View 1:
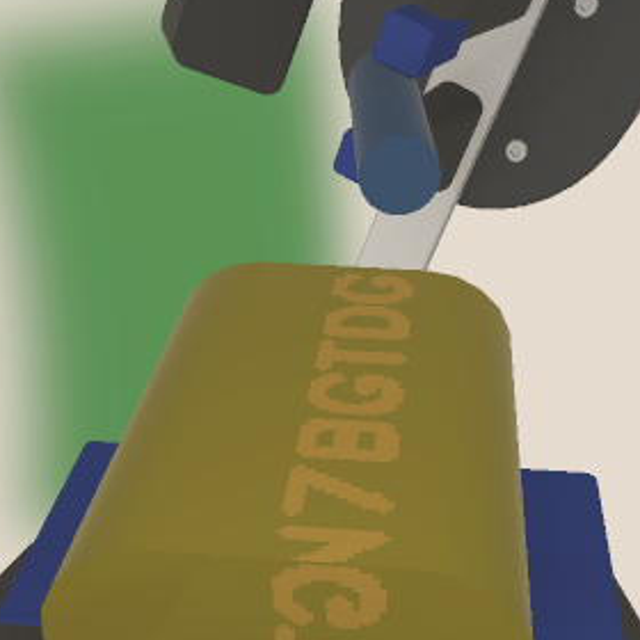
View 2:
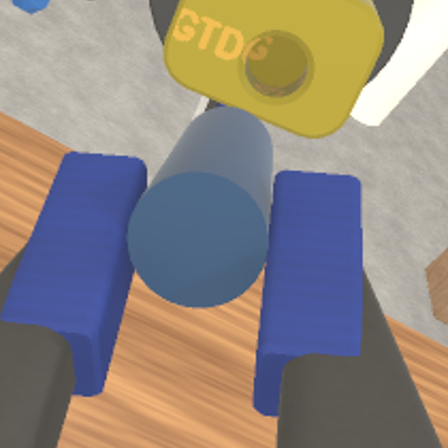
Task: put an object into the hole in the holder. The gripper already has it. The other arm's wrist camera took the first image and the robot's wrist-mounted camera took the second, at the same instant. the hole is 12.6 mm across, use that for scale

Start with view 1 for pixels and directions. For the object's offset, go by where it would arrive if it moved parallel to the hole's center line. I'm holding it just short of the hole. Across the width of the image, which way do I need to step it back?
To the right.
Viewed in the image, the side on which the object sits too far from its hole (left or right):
Left
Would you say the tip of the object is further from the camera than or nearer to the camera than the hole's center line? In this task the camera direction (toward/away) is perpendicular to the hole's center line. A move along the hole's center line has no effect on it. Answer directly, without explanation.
nearer
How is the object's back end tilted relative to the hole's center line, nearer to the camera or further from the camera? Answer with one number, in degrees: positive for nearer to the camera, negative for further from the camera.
1
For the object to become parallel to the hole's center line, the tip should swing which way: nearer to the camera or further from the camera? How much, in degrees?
nearer, 1 degree
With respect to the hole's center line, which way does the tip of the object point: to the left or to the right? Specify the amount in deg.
right, 8 degrees
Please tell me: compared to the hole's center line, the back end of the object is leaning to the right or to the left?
left
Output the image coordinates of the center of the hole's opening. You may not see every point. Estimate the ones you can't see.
(379, 472)
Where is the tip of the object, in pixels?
(399, 176)
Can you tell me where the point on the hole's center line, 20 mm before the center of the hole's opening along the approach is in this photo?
(391, 365)
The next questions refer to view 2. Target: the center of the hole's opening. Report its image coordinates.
(275, 68)
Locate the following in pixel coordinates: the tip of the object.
(226, 153)
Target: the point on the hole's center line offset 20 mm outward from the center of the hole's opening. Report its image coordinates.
(272, 94)
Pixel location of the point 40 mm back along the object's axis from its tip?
(197, 241)
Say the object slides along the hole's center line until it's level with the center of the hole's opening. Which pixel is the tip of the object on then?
(253, 50)
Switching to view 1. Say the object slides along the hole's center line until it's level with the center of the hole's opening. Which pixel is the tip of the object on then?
(364, 425)
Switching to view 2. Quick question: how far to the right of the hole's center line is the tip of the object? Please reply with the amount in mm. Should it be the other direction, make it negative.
-5
